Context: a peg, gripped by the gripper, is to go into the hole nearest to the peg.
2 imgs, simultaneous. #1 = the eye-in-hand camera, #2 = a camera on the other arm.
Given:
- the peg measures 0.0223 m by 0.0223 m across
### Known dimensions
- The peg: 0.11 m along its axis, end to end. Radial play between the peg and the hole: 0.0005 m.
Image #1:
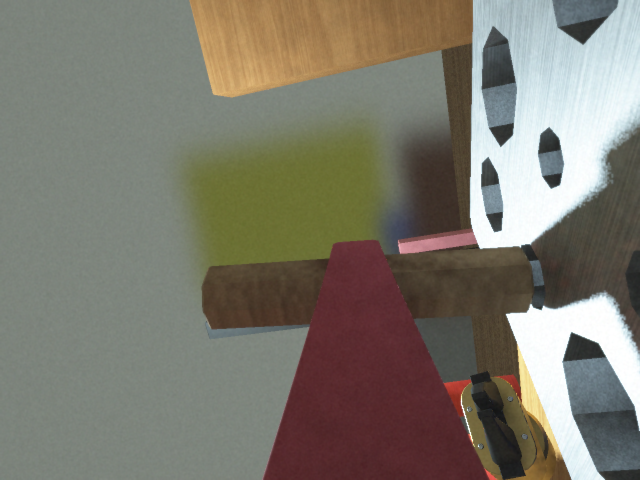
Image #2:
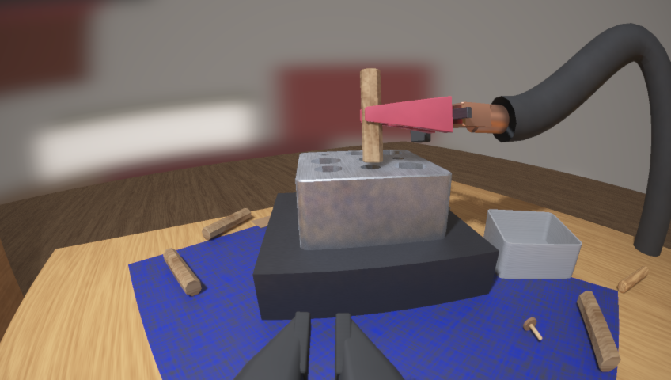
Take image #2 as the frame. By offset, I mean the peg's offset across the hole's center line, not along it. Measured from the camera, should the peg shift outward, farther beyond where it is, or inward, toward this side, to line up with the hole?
Inward
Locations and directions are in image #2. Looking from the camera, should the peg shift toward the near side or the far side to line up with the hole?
Near side
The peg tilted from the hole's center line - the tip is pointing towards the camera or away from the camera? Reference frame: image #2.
towards
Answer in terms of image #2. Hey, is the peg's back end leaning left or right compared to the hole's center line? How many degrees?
left, 1°
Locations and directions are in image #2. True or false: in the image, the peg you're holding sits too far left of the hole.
False
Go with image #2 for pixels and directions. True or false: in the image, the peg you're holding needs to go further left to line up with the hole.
True
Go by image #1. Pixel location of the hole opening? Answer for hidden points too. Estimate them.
[531, 276]
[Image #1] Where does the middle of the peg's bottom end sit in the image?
[520, 278]
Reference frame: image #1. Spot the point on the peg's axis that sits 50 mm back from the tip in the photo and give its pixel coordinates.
[375, 287]
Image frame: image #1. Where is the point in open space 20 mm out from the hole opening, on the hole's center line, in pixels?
[473, 284]
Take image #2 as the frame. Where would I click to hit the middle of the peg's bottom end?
[372, 162]
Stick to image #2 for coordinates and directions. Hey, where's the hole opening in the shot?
[370, 167]
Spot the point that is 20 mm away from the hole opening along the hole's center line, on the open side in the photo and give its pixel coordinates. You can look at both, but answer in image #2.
[370, 150]
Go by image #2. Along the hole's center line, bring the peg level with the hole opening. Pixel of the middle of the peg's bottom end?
[372, 166]
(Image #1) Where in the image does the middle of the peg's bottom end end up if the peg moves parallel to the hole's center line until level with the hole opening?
[536, 276]
